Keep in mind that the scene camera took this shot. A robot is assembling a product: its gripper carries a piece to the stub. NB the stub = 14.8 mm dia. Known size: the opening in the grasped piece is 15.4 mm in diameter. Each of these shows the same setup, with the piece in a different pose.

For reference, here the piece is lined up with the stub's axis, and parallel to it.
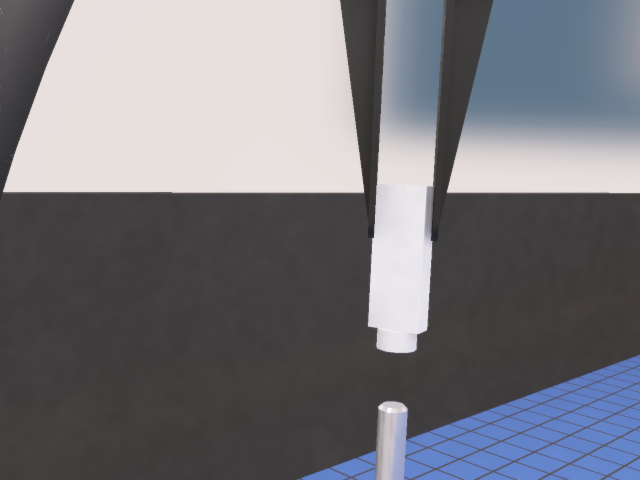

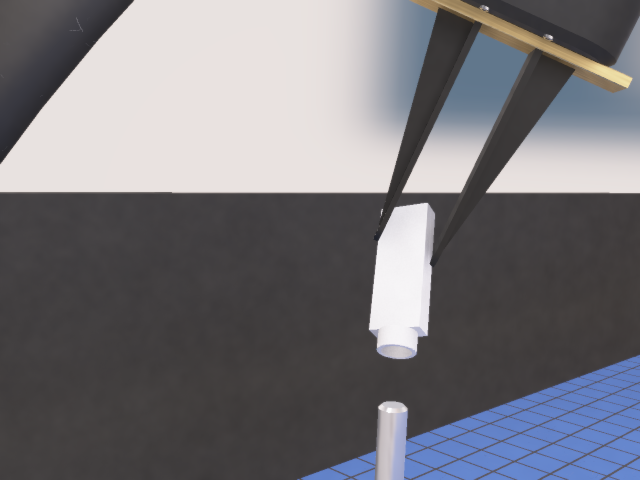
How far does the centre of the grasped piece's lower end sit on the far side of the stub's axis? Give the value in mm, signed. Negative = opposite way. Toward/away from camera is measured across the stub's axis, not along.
-2.6
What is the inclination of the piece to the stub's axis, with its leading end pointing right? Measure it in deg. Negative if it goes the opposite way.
-1

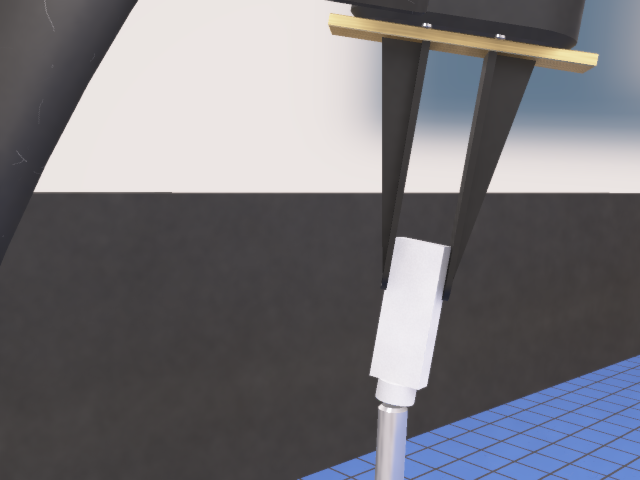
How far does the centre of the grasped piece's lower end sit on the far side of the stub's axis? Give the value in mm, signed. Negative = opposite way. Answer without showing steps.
2.3
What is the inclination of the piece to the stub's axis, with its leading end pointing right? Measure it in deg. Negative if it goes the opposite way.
-7

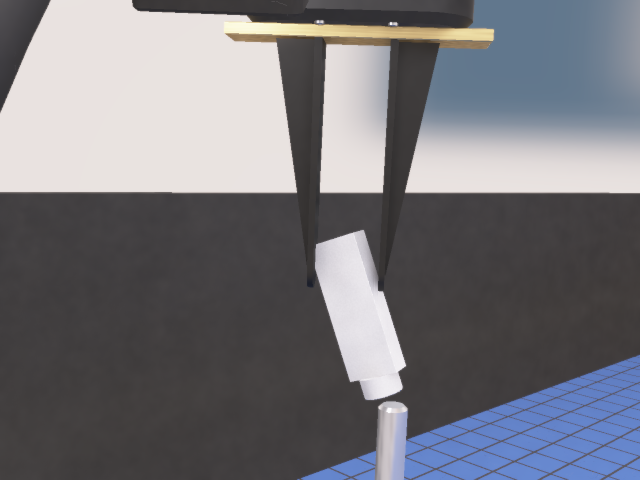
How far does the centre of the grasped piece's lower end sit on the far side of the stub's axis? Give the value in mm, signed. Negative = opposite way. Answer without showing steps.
-1.2
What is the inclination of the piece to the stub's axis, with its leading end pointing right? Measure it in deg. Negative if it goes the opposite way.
20

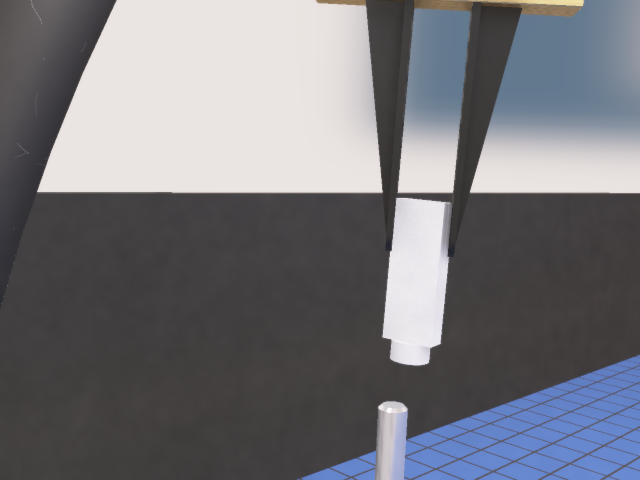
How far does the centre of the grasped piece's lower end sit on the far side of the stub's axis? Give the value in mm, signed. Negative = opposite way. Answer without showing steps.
7.5
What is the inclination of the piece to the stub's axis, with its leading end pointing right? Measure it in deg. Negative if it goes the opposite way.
-2

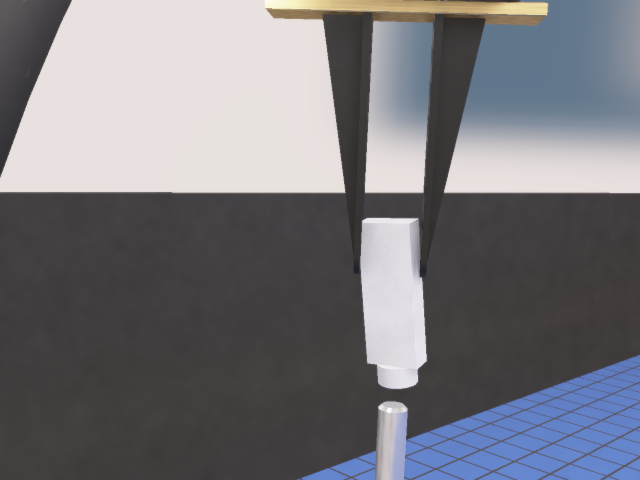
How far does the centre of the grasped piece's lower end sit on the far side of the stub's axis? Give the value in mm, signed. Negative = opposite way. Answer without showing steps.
-2.6
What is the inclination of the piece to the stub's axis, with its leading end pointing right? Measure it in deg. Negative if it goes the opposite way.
6

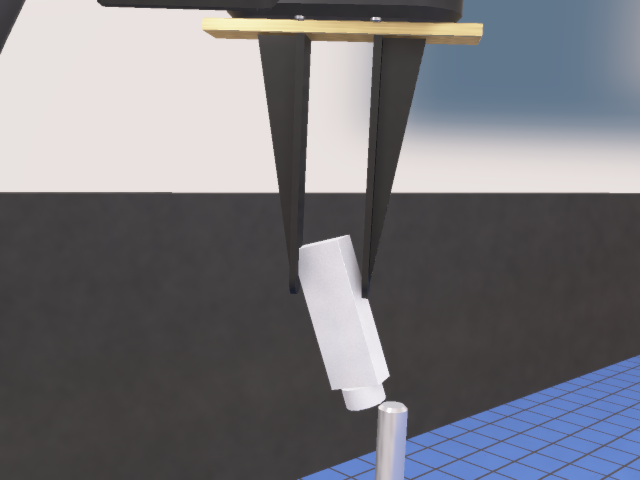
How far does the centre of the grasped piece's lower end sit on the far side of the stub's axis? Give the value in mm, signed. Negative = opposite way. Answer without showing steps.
-12.9
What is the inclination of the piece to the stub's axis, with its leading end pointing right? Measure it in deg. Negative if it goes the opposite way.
19

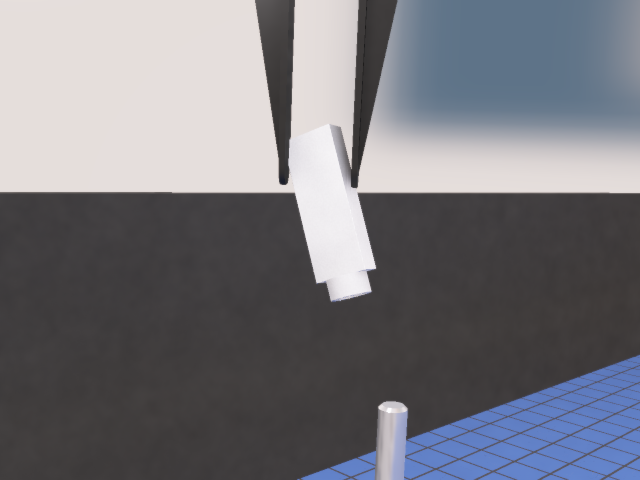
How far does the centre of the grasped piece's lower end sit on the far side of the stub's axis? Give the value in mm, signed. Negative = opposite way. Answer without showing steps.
-17.9
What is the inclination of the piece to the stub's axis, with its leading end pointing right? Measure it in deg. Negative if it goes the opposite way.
17
